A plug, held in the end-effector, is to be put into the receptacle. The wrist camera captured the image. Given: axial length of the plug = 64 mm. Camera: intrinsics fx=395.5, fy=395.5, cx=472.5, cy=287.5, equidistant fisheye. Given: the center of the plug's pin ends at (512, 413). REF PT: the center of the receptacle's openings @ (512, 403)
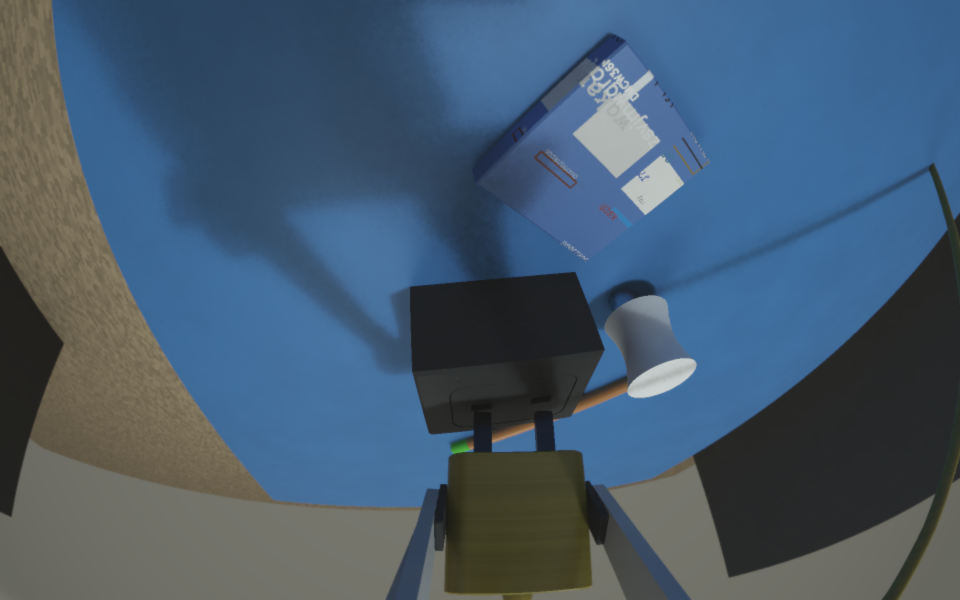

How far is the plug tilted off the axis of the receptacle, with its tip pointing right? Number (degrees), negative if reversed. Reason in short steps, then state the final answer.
Tip at (512, 413)
50 mm back along its center line: (516, 552)
If it were straight, that would be at (537, 549)
The difference has a component of 21.1 px left
At about 3.17 px/mm, that's 21.1 / 3.17 = 6.7 mm
Its back end leans asin(6.7 / 50) = 8° that way, so its tip points right
So: 8
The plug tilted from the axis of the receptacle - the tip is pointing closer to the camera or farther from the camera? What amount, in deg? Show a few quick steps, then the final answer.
If it were straight, the plug would be seen about 68° from end-on
It's seen about 69° from end-on
Its back end leans 69 - 68 = 1° farther from the camera, so its tip points closer to the camera
So: closer, 1°
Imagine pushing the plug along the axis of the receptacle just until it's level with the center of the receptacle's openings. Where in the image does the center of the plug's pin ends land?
(511, 405)
